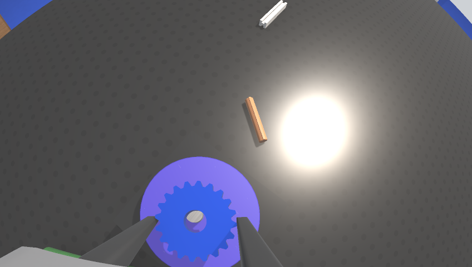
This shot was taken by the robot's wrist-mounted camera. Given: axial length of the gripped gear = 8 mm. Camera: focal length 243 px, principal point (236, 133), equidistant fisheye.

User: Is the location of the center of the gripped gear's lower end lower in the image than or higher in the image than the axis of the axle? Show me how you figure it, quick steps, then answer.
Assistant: Leading end at (196, 221), axle at (194, 213)
Gap along the axis ≈ 7.6 mm
Pushed straight on, it lands at (197, 221)
Its miss has a component of 7.6 px toward the bottom of the picture
Scale that way ≈ 1.54 px/mm
Offset = 7.6 / 1.54 = 4.9 mm
Final answer: Lower
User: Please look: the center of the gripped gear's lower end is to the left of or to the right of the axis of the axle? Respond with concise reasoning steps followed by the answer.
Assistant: Leading end at (196, 221), axle at (194, 213)
Gap along the axis ≈ 7.6 mm
Pushed straight on, it lands at (197, 221)
Its miss has a component of 3.6 px right
Scale that way ≈ 1.56 px/mm
Offset = 3.6 / 1.56 = 2.3 mm
Final answer: Right
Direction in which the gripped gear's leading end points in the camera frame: [-0.03, 0.37, 0.93]
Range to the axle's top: 15.8 cm
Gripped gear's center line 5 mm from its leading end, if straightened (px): (196, 221)
